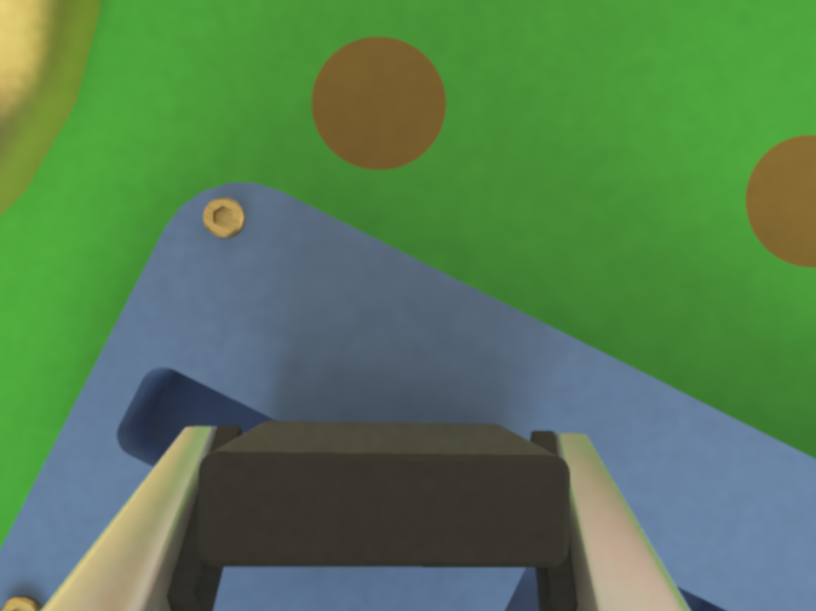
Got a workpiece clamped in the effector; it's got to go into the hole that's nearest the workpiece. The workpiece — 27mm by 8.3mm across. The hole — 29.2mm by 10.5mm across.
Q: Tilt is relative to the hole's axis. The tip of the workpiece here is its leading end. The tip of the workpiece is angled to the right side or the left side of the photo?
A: It is angled to the left side.

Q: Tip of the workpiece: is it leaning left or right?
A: Left.

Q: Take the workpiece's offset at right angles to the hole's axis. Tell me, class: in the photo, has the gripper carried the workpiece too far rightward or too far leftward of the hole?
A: It has carried it too far rightward.

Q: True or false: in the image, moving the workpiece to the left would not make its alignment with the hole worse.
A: True

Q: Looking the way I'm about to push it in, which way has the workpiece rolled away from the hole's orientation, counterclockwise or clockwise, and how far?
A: Counterclockwise, 25°.

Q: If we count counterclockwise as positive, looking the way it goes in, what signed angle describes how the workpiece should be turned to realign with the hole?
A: -25°
